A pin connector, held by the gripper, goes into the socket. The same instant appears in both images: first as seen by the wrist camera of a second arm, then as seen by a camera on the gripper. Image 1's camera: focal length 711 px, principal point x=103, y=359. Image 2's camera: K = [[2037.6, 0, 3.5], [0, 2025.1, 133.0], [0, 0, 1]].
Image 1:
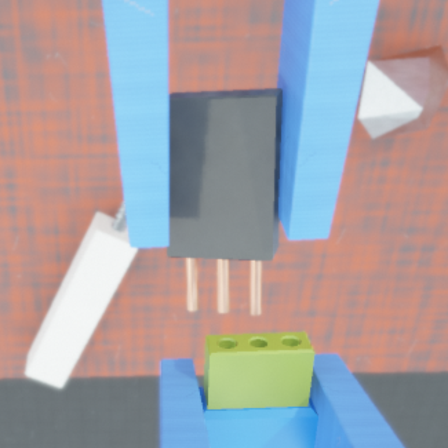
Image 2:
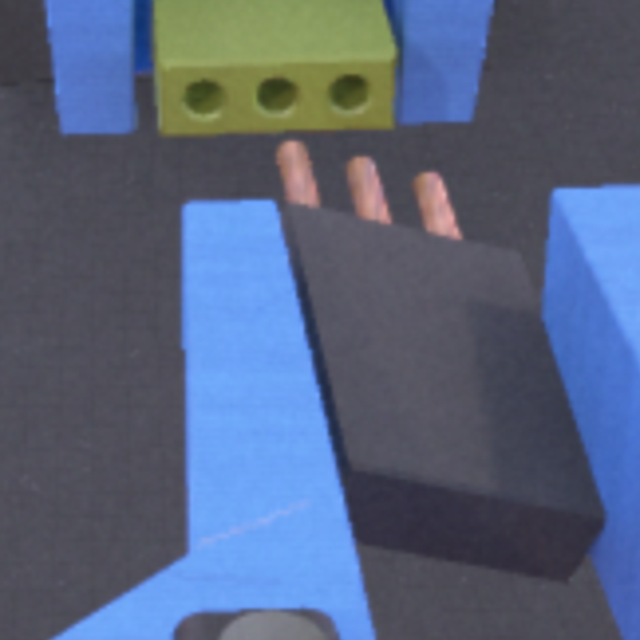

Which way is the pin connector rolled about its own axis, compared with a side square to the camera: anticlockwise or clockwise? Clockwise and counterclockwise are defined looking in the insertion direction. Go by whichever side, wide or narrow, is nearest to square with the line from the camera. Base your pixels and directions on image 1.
Clockwise
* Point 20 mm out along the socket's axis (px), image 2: x=308, y=264

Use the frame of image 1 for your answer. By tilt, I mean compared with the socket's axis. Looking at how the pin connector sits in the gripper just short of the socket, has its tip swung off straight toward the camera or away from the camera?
Its tip has swung 3.8° toward the camera.
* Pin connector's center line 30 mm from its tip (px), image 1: x=221, y=118
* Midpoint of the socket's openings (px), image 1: x=258, y=342

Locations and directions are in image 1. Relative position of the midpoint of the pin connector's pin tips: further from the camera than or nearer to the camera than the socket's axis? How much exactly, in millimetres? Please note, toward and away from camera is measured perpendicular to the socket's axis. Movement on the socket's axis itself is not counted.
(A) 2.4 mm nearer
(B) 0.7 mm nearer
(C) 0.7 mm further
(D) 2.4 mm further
D

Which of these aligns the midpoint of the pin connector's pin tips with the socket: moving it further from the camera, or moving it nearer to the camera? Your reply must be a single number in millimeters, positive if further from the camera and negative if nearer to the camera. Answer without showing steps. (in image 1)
-2.4
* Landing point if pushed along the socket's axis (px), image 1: x=222, y=332

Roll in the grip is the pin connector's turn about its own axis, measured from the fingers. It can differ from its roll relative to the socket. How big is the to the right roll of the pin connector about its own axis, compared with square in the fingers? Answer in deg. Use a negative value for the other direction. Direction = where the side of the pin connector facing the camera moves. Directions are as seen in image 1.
-19.7
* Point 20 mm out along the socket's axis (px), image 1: x=268, y=224
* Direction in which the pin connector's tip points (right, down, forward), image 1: [0.09, 0.88, 0.46]
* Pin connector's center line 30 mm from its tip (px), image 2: x=449, y=483
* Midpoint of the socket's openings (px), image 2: x=277, y=97
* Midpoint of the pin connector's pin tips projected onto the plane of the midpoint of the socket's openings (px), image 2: x=352, y=136

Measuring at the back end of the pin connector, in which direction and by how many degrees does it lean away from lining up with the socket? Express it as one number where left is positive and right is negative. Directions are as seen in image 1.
+3.2°

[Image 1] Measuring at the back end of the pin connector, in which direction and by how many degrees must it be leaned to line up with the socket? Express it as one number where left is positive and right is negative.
-3.2°
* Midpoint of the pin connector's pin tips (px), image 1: x=223, y=310

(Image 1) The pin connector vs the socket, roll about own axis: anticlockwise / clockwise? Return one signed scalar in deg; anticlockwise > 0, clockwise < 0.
-19.7

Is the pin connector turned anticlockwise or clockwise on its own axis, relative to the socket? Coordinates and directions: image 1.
Clockwise
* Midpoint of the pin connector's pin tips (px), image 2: x=359, y=168

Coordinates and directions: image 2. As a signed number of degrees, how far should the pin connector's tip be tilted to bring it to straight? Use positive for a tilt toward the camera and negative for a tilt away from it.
-4.8°
